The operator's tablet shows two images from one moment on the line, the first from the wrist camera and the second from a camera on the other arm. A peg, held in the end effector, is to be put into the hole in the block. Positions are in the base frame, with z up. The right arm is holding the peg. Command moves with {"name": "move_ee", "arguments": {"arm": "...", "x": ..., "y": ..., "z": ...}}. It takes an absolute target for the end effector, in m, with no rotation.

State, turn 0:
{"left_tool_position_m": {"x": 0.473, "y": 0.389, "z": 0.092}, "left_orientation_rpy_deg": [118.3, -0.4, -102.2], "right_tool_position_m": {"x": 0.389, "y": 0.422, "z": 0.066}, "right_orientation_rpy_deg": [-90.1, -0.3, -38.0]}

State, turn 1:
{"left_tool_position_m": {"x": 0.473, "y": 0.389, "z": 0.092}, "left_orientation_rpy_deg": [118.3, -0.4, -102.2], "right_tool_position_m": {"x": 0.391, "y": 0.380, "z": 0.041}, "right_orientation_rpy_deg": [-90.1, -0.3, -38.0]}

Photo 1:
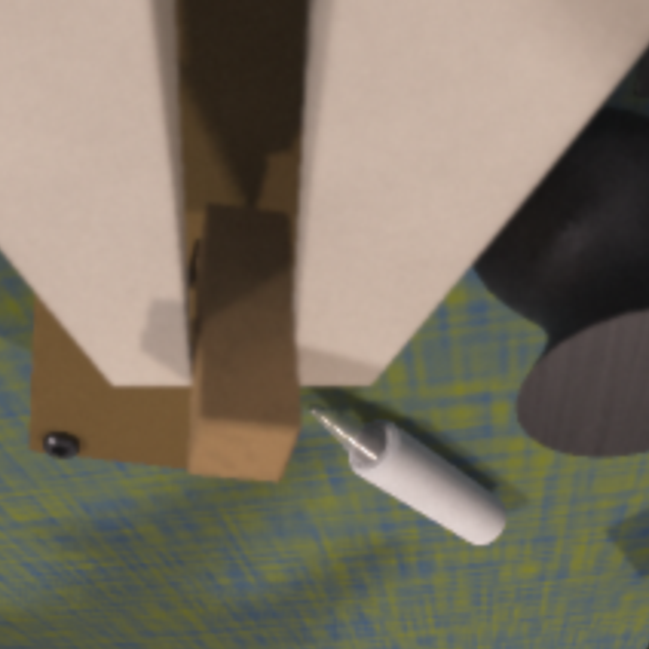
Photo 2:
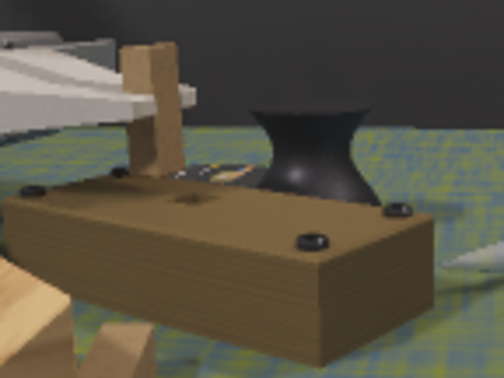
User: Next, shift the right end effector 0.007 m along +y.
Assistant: {"name": "move_ee", "arguments": {"arm": "right", "x": 0.391, "y": 0.387, "z": 0.041}}
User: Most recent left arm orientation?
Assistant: [118.3, -0.4, -102.2]
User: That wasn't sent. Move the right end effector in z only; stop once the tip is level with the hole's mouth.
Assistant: {"name": "move_ee", "arguments": {"arm": "right", "x": 0.391, "y": 0.380, "z": 0.036}}
